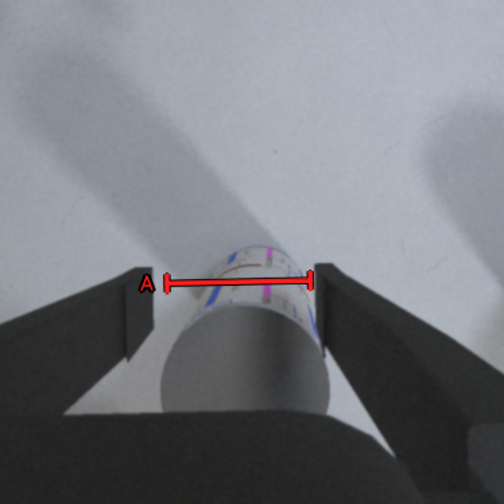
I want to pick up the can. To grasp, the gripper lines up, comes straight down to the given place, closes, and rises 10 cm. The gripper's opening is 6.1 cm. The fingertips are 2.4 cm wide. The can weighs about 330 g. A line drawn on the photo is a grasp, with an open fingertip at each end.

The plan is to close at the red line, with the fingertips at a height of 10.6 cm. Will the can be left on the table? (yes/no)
yes
